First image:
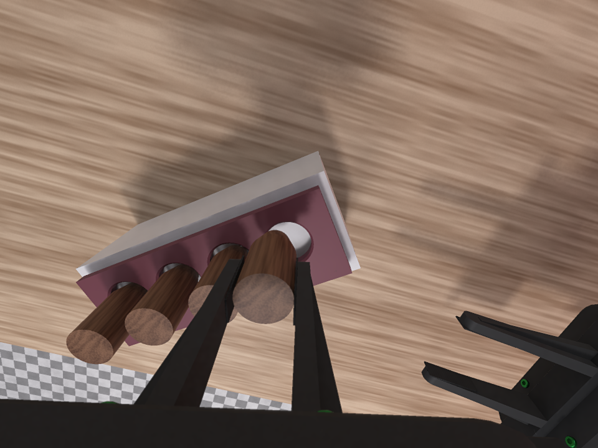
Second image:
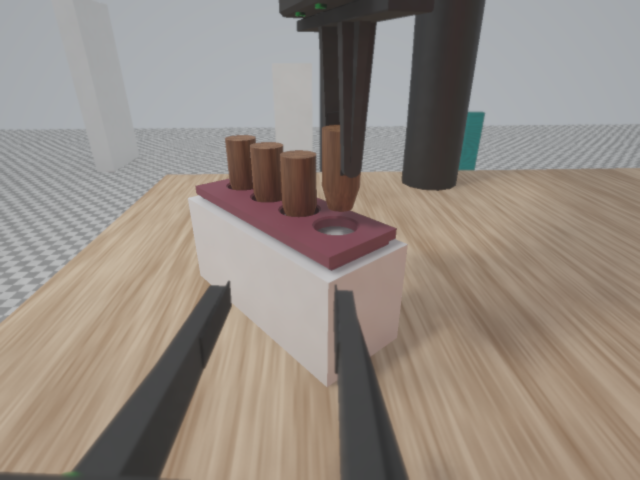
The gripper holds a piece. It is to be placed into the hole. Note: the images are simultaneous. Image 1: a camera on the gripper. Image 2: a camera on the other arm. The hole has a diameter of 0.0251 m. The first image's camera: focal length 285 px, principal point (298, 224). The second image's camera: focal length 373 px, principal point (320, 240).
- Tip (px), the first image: (275, 243)
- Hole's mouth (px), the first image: (288, 244)
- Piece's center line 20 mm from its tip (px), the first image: (271, 263)
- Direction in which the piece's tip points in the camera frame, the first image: [0.02, -0.38, 0.92]
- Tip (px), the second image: (340, 207)
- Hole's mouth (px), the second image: (335, 224)
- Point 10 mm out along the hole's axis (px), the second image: (336, 208)
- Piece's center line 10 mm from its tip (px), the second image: (340, 190)
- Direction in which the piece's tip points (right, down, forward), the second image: [0.00, 0.90, 0.44]
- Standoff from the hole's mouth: 8.2 mm
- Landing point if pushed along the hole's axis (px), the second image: (340, 220)
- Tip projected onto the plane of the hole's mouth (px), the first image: (276, 236)

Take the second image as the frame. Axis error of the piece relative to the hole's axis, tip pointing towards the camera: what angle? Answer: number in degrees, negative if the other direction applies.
0.1

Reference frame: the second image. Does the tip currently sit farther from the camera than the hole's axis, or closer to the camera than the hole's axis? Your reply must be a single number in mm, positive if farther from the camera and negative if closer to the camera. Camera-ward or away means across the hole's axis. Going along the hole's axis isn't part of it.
7.1

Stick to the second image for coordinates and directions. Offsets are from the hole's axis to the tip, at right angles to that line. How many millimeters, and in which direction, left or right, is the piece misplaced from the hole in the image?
2.4 mm, right

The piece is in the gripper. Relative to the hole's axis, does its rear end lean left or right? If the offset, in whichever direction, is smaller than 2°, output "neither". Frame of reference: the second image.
neither

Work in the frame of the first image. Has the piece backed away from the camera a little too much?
No

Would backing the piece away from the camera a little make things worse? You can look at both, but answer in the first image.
No
